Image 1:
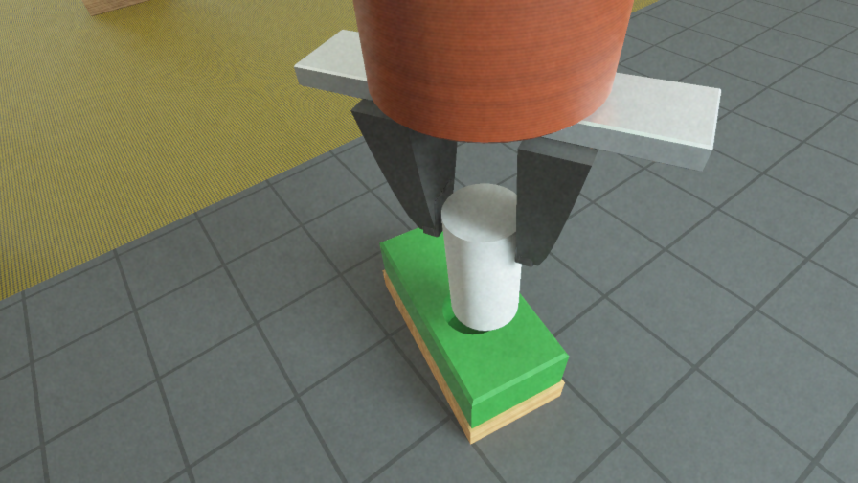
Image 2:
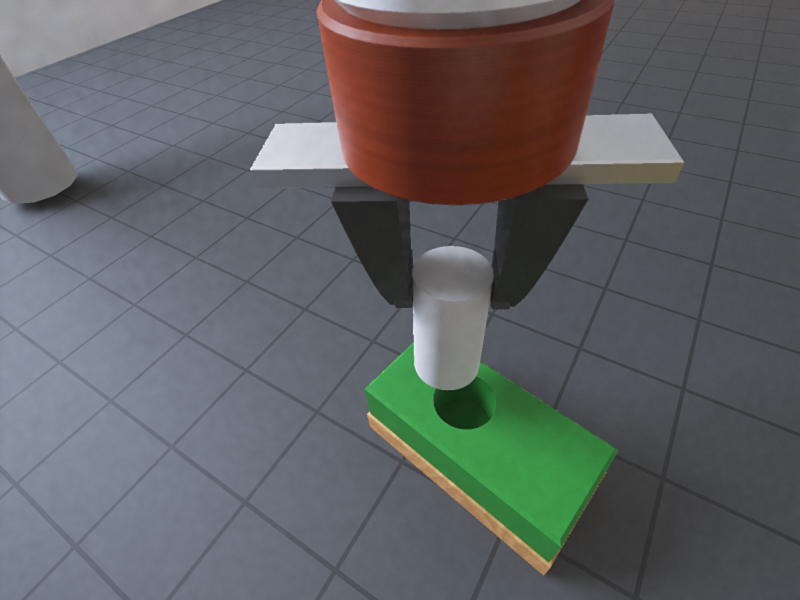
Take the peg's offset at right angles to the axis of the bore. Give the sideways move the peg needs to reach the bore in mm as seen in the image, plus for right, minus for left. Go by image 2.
+8 mm
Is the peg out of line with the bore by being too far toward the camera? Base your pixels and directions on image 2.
No
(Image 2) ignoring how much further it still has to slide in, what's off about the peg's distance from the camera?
it's too far
